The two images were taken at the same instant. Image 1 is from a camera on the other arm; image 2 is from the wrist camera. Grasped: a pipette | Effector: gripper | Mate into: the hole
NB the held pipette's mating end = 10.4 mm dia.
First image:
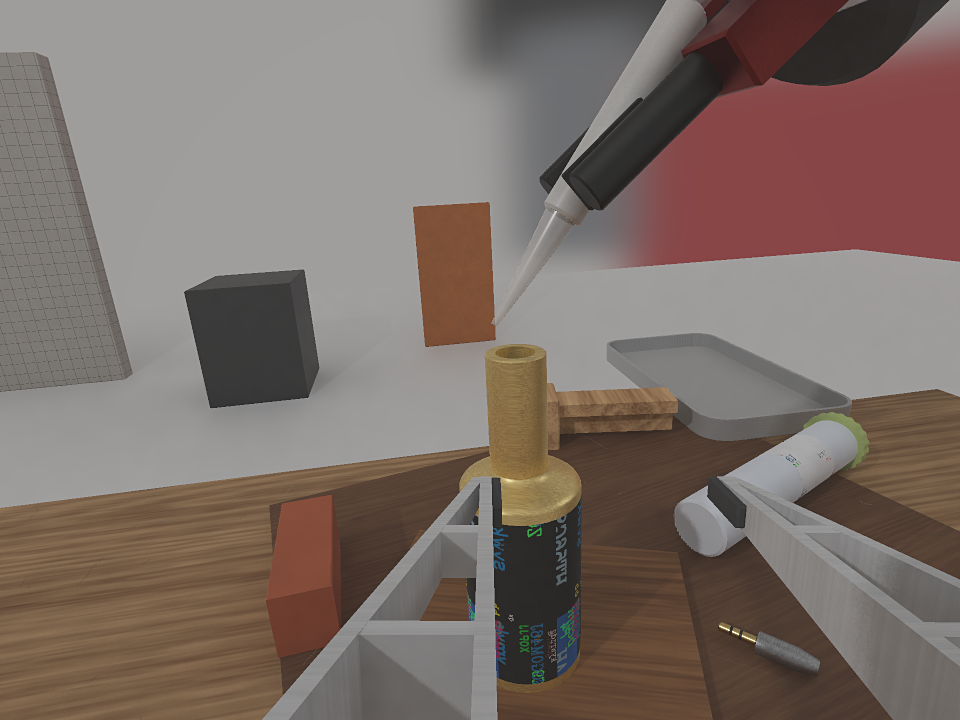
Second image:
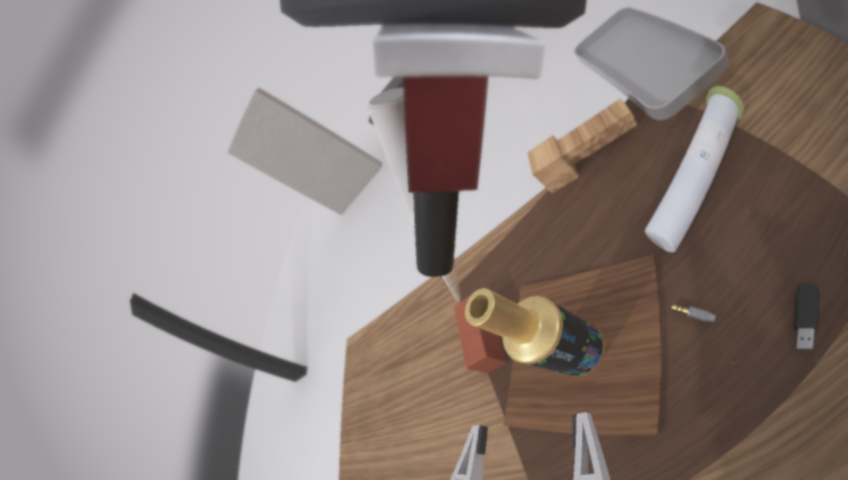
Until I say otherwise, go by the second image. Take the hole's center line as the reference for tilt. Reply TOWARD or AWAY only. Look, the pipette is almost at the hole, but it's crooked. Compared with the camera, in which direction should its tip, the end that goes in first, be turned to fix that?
TOWARD
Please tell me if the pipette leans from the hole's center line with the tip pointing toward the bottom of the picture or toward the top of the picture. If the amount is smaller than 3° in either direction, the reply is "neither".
down
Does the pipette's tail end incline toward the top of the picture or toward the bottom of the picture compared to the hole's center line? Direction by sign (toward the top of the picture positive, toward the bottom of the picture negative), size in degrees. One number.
+24
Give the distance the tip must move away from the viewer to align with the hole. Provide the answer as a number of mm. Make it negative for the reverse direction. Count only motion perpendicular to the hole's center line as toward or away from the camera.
-7.2
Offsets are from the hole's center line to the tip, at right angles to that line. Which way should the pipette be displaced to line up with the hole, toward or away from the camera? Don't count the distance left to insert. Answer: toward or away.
toward
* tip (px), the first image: (494, 324)
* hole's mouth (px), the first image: (515, 352)
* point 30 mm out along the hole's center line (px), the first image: (512, 257)
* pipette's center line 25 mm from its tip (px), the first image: (535, 257)
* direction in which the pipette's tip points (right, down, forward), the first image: [-0.52, 0.84, 0.17]
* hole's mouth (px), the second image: (478, 306)
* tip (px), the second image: (458, 299)
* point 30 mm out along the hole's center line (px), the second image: (434, 286)
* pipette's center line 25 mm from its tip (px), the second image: (447, 269)
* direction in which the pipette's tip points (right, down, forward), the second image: [0.25, 0.68, 0.69]
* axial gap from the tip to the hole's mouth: 8.5 mm
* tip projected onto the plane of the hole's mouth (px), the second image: (469, 304)
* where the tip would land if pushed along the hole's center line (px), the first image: (495, 350)
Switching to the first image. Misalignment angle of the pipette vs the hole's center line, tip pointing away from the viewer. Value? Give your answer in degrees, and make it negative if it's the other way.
-8
